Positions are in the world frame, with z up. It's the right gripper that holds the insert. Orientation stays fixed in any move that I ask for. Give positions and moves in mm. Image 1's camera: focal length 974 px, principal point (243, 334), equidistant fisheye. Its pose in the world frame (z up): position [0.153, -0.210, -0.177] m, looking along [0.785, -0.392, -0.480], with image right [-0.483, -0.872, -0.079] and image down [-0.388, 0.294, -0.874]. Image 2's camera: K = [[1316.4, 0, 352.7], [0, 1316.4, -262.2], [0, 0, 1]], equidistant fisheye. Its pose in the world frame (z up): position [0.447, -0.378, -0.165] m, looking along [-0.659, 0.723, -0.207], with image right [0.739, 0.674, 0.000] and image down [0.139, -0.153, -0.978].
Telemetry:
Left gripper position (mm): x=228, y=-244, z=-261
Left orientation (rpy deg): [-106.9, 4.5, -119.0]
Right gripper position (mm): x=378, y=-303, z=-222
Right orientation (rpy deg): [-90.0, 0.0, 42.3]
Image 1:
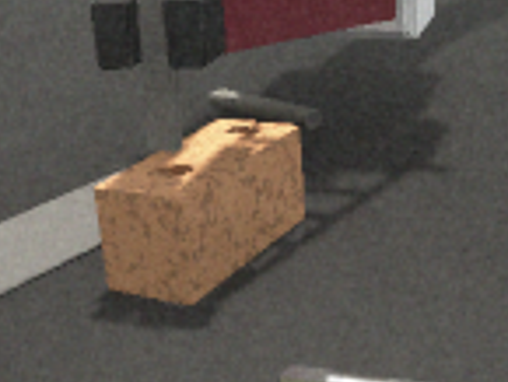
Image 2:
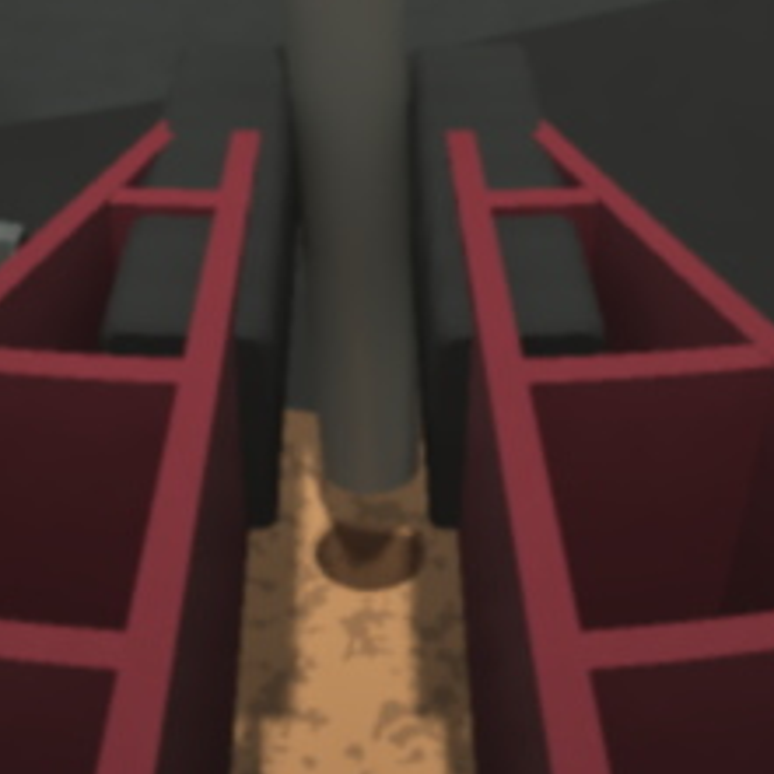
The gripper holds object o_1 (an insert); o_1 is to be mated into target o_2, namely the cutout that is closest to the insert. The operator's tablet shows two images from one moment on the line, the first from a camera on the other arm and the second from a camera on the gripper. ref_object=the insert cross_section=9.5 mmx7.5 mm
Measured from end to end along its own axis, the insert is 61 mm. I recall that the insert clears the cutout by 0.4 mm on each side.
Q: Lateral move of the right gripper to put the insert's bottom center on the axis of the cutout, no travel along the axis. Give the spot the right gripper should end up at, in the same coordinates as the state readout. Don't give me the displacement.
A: x=381, y=-307, z=-222
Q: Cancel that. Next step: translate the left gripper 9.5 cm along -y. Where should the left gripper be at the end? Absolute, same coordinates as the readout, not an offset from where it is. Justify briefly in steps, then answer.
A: Now at x=228, y=-244, z=-261
Move by x=0, y=-95, z=0
x: 228 + 0 = 228
y: -244 - 95 = -339
z: -261 + 0 = -261
So: x=228, y=-339, z=-261
